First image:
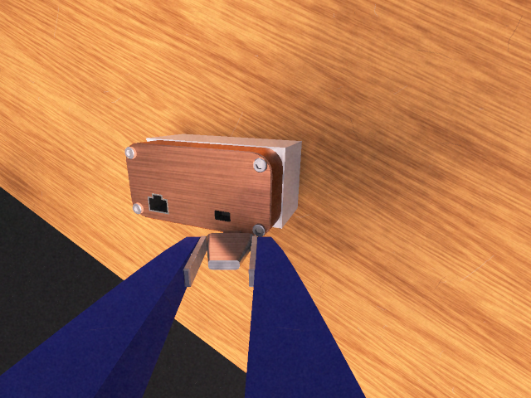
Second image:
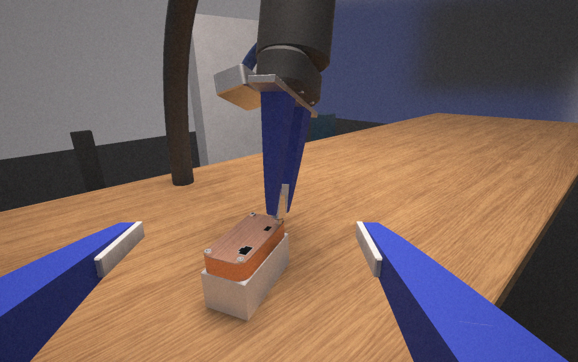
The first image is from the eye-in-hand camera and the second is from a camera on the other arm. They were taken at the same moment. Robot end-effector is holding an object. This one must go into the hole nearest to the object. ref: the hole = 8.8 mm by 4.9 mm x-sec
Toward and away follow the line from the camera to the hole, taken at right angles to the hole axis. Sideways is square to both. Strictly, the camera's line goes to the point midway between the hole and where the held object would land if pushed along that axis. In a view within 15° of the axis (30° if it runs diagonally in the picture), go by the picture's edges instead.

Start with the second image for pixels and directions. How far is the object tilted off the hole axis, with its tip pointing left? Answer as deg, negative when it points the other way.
+8
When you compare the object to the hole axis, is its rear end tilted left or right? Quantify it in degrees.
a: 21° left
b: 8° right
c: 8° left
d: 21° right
b
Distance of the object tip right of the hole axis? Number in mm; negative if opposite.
+10
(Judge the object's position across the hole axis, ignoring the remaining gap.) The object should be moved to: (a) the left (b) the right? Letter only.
a
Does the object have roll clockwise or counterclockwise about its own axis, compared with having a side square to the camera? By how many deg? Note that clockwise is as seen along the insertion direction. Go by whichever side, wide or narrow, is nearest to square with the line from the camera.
Unclear from this view: probably between 35° clockwise and 18° counterclockwise. A closer look or another angle would help.
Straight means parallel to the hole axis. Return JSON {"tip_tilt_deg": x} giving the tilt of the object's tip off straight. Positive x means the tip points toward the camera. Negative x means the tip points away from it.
{"tip_tilt_deg": 19}
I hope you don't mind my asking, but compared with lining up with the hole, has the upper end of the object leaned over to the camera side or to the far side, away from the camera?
Far side
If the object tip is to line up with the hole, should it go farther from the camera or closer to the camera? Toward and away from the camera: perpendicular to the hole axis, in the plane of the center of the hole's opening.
Closer
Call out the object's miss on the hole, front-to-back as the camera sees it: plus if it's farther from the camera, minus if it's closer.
+2 mm
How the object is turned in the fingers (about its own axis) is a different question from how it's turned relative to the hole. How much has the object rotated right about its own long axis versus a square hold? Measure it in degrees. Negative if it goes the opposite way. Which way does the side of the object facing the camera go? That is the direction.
0
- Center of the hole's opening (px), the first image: (222, 216)
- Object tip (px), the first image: (232, 234)
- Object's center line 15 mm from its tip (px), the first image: (228, 248)
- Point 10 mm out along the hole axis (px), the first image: (212, 223)
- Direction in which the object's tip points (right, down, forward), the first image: [0.00, -0.29, 0.96]
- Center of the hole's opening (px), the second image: (267, 228)
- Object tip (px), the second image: (278, 224)
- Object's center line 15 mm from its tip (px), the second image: (279, 208)
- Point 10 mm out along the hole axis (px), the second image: (267, 219)
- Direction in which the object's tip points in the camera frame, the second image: [-0.09, 1.00, 0.01]
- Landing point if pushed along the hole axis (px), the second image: (278, 226)
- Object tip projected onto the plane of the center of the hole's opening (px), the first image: (234, 232)
